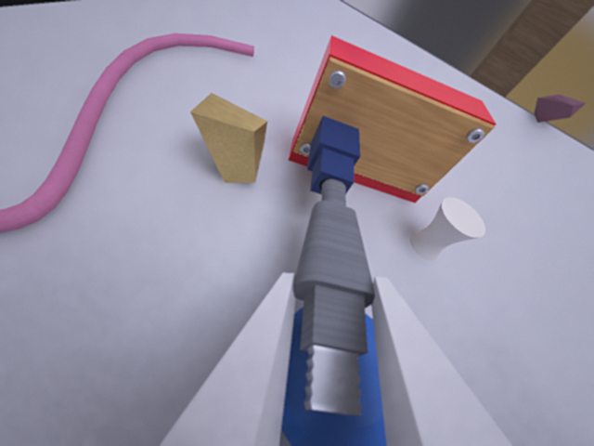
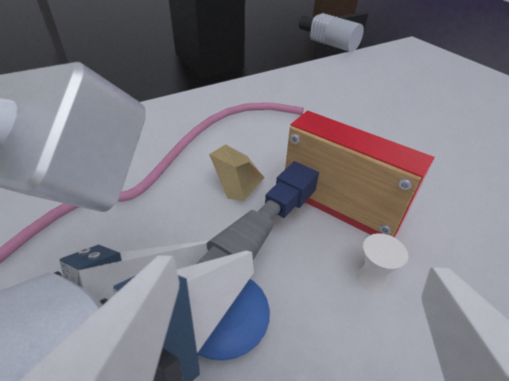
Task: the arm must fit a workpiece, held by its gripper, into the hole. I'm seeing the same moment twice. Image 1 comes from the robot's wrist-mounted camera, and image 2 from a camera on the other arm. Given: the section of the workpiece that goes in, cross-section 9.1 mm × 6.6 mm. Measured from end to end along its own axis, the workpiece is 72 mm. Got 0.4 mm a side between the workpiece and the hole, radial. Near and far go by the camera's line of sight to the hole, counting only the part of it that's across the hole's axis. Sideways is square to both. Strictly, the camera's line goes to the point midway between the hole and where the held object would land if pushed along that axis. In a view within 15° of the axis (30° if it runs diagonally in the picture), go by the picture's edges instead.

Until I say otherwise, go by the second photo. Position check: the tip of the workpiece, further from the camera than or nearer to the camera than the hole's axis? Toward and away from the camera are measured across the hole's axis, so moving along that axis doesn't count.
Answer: nearer
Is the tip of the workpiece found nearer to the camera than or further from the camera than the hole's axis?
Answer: nearer
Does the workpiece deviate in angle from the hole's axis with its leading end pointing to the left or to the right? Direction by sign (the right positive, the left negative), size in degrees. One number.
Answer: -1.3
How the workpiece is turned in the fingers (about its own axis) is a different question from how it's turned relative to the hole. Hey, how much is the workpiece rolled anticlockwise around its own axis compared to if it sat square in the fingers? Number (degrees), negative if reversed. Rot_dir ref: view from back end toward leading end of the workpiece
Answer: -23.5
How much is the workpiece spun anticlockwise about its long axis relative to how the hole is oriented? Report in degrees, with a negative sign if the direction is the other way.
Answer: -1.1
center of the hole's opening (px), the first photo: [331, 186]
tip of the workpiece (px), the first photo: [333, 186]
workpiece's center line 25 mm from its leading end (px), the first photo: [333, 240]
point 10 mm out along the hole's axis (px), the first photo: [330, 205]
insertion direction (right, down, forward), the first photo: [0.11, -0.78, 0.62]
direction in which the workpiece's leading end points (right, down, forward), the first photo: [0.09, -0.78, 0.62]
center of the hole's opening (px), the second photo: [274, 206]
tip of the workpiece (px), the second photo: [273, 205]
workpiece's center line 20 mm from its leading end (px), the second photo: [253, 227]
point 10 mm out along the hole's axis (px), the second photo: [264, 216]
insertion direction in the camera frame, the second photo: [0.59, -0.55, 0.59]
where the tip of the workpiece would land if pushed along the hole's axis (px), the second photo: [275, 204]
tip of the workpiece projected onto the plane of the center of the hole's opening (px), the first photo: [333, 183]
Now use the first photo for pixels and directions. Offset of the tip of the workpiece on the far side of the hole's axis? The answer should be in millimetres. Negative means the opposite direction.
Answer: -2
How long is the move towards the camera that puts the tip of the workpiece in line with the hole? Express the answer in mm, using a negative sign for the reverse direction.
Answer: -2
